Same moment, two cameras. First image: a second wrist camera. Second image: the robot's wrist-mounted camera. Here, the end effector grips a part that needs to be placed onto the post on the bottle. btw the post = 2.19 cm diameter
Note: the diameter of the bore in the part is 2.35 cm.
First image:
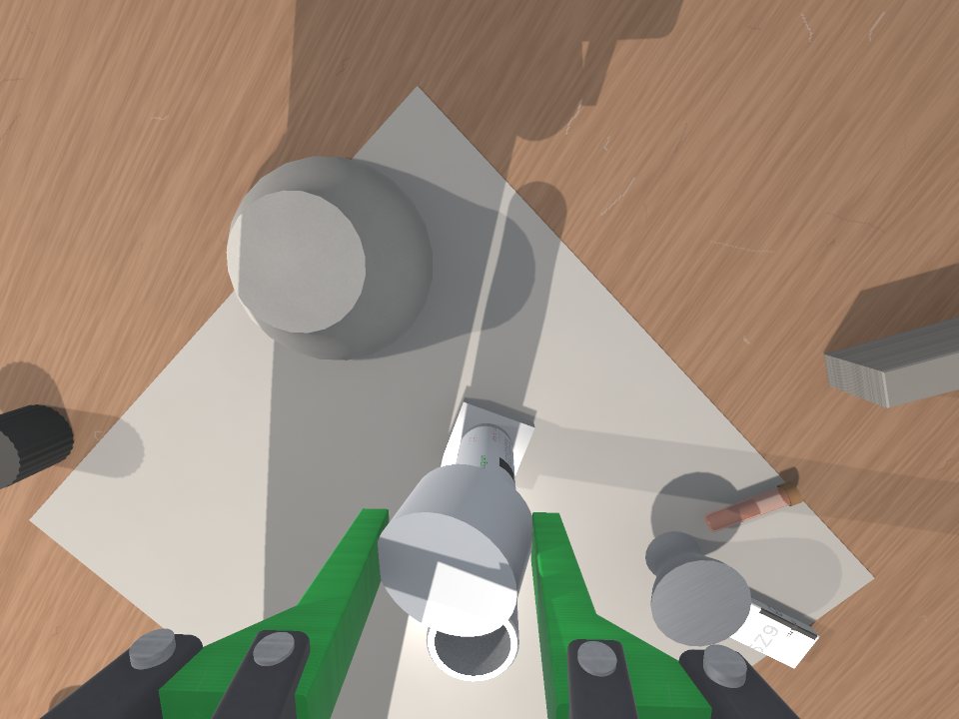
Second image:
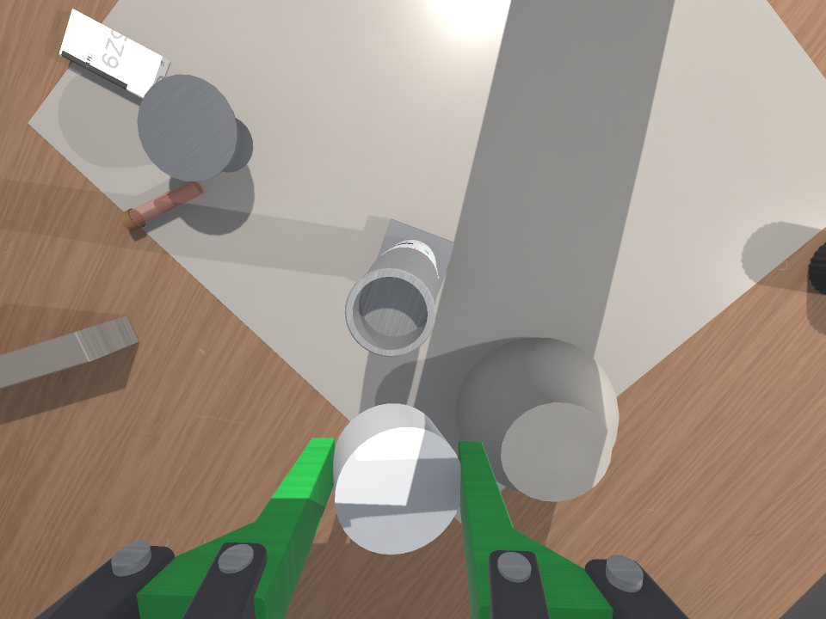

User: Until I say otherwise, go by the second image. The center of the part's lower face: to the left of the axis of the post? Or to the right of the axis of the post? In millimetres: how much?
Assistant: Right, 8 mm

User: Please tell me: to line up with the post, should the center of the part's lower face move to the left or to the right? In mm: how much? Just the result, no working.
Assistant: Left, 8 mm

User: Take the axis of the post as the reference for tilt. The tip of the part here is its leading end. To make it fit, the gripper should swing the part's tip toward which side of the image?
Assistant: Right

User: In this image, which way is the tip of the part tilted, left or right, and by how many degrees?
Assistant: Left, 13 degrees

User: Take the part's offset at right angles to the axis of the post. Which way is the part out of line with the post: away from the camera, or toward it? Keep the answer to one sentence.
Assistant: It is out of line away from the camera.

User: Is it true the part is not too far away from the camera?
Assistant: No

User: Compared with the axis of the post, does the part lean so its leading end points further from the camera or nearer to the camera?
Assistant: Further

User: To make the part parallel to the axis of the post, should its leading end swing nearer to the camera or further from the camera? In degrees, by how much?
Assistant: Nearer, 11 deg
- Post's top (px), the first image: (472, 643)
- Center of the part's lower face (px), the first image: (471, 520)
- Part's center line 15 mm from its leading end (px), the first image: (444, 573)
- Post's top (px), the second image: (390, 314)
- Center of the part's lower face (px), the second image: (389, 457)
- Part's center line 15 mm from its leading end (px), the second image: (401, 489)
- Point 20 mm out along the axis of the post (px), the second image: (379, 338)
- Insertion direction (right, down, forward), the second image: [0.03, -0.20, 0.98]
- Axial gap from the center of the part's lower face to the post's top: 5 mm
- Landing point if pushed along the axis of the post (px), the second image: (390, 446)
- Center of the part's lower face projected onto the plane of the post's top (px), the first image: (472, 507)
